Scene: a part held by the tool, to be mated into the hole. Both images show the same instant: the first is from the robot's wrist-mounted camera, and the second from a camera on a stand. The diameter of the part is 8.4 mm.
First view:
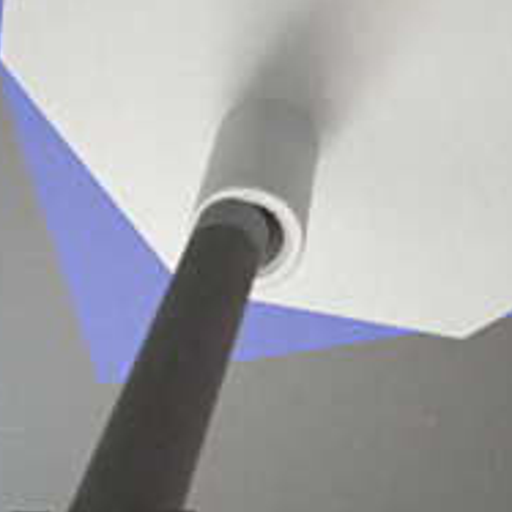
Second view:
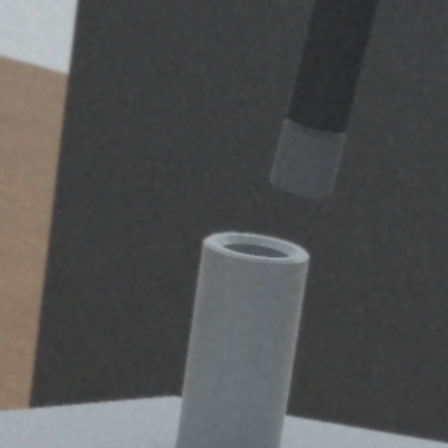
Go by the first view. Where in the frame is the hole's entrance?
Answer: (246, 239)
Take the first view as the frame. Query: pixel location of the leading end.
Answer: (232, 229)
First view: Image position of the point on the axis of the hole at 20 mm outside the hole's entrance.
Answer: (228, 316)
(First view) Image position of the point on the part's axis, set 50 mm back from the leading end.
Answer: (162, 415)
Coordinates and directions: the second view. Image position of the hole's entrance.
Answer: (256, 246)
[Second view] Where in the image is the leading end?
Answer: (298, 194)
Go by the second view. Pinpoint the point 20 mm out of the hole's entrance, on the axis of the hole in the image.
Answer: (277, 101)
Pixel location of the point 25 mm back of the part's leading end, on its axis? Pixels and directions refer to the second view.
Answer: (343, 12)
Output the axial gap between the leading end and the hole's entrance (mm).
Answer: 9 mm
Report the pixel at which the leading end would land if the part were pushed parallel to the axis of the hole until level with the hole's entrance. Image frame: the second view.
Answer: (289, 256)
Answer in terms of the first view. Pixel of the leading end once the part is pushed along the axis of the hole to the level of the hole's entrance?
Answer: (240, 198)
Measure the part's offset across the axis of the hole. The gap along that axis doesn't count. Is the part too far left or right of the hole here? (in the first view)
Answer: left
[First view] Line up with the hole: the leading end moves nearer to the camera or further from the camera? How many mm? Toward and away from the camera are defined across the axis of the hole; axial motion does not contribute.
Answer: further, 5 mm
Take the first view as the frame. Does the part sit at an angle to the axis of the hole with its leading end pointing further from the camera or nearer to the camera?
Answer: further
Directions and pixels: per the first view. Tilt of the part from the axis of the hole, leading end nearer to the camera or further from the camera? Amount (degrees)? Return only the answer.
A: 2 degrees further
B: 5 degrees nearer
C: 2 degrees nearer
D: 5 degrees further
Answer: D
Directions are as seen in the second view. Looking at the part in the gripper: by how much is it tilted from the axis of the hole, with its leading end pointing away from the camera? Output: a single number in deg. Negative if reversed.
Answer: 3
